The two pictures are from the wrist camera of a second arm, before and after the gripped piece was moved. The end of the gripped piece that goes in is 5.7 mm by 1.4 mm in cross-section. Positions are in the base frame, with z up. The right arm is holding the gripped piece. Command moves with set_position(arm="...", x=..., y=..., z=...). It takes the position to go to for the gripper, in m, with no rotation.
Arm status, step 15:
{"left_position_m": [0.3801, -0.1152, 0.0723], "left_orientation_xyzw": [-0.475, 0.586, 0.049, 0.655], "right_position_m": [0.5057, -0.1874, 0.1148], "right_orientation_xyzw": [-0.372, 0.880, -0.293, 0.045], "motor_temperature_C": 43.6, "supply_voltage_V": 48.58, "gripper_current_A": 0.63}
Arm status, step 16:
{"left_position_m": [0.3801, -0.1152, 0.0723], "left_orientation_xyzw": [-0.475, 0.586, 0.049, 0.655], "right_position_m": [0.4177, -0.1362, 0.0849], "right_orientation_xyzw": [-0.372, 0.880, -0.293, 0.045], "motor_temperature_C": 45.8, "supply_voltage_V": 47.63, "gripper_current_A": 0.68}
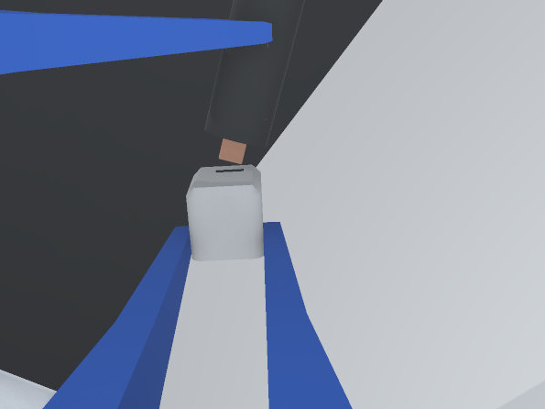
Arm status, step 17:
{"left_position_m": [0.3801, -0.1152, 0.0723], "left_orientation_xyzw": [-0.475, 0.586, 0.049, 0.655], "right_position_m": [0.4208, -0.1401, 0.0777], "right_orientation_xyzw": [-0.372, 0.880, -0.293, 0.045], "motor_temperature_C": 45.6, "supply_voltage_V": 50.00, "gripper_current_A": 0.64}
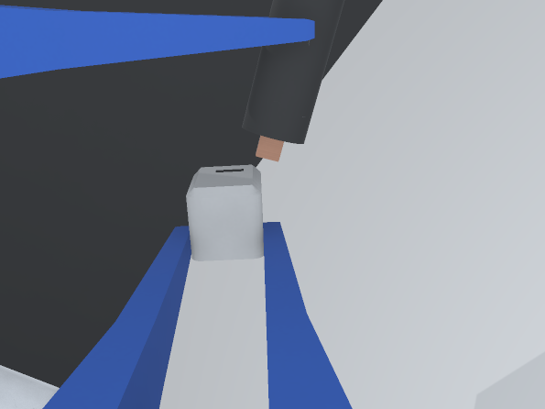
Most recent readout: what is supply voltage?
50.00 V

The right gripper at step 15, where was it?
[0.5057, -0.1874, 0.1148]
